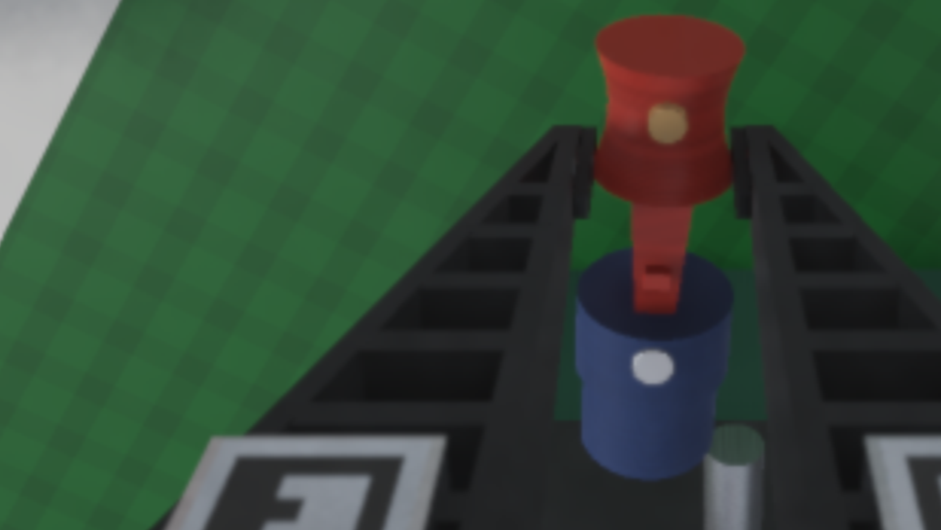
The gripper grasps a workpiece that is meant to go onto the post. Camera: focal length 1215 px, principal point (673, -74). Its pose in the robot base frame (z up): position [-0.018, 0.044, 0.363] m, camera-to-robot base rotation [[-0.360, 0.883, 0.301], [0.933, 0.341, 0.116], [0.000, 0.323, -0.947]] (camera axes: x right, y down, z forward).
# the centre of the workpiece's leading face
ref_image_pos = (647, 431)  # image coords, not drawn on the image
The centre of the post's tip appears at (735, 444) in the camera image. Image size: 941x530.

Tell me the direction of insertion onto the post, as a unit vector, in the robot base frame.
[0.93, 0.36, 0.00]
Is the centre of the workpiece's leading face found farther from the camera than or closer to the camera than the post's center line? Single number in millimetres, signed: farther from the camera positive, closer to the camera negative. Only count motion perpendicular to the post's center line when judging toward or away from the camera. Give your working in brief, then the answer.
Leading end at (647, 431), post at (735, 444)
Gap along the axis ≈ 2.9 mm
Pushed straight on, it lands at (647, 448)
Its miss has a component of 4.4 px closer to the camera
Scale that way ≈ 5.2 px/mm
Offset = 4.4 / 5.2 = 0.8 mm
Answer: -0.8
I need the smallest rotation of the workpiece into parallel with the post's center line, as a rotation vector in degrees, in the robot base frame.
[0, 0, 3]
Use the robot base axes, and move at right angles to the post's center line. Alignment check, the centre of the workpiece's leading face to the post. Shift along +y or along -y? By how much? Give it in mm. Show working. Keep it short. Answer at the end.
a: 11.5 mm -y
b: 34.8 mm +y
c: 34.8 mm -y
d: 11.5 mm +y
Move right ≈ 12.3 mm, along [-0.36, 0.93, 0.02]
Move farther from the camera ≈ 0.8 mm, along [-0.01, 0.02, -1.00]
y: 12.3 × 0.93 + 0.8 × 0.02 = 11.5 mm
Answer: d
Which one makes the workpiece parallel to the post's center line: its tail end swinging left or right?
Left
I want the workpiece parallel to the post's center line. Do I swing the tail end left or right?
Left
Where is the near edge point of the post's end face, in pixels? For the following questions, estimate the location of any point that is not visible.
(735, 466)
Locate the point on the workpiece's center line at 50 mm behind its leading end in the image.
(666, 107)
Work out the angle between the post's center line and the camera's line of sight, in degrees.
48°
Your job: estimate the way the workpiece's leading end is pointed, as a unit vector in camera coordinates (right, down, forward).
[-0.06, 0.95, 0.32]
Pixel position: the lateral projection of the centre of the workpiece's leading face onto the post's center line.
(735, 428)
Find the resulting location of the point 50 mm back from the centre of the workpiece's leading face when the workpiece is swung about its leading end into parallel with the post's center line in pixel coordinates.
(644, 107)
